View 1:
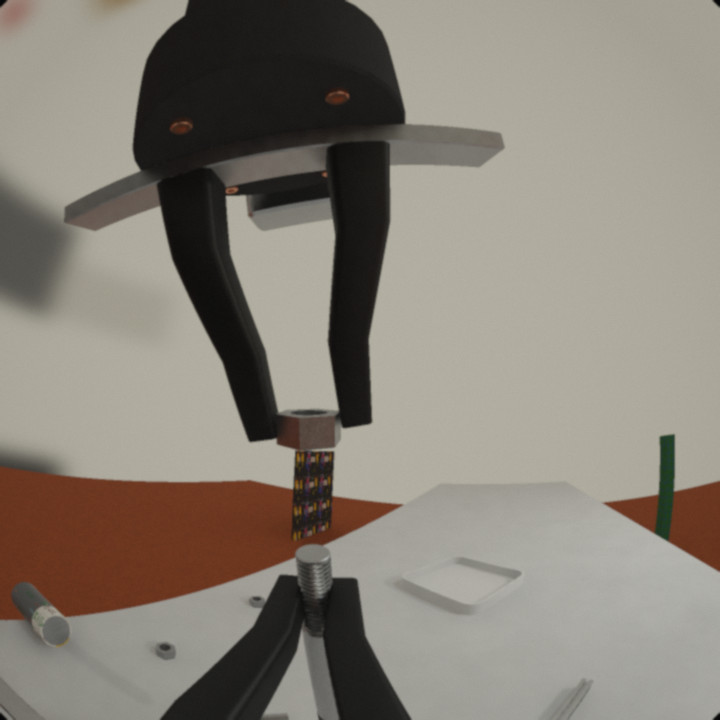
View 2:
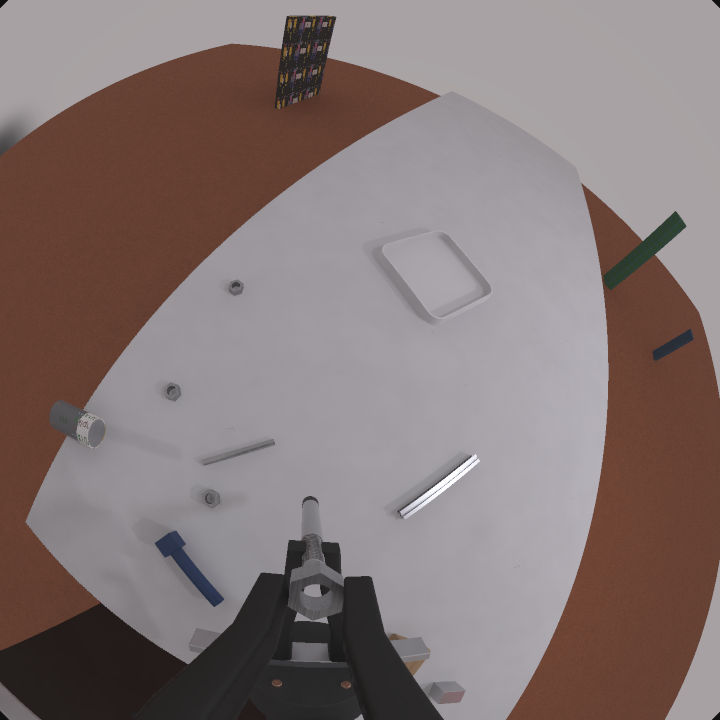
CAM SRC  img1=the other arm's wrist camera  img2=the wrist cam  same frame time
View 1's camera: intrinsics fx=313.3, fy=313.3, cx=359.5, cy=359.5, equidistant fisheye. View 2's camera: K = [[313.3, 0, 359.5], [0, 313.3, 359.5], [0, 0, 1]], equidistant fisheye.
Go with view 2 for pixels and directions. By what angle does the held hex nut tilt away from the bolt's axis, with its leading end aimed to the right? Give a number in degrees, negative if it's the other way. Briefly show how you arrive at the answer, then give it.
Leading end at (315, 584)
10 mm back along its center line: (316, 600)
If it were straight, that would be at (316, 600)
The difference has a component of 0.1 px to the right
At about 3.48 px/mm, that's 0.1 / 3.48 = 0.0 mm
Its rear end leans asin(0.0 / 10) = 0° that way
Answer: 0

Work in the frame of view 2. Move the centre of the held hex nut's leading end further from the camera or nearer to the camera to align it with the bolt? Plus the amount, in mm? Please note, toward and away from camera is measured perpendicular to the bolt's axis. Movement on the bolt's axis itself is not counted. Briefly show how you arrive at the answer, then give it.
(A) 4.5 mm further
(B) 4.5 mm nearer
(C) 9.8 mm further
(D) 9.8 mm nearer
View 2: leading end at (315, 584), bolt at (314, 569)
View 1: leading end at (309, 442), bolt at (312, 552)
Let g be the gap along the axis, d the offset away from view 2's camera, and s the offset to the right in view 2
s ≈ 0.0 mm
In view 2 it looks 5.2 mm out along the axis: 0.47 g + 0.88 d = 5.2
In view 1 it looks 29.9 mm out along the axis: 0.83 g - 0.55 d - 0.04 s = 29.9
Solving: g = 29.5 mm, d = -9.8 mm
Answer: C
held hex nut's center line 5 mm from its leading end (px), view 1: (309, 425)
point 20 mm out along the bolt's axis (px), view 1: (308, 487)
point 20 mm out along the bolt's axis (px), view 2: (316, 593)
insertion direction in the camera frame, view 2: [-0.16, 0.18, 0.97]
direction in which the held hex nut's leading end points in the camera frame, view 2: [-0.17, 0.18, 0.97]
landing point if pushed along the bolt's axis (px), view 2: (312, 549)
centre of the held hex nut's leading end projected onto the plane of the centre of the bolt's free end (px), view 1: (314, 535)
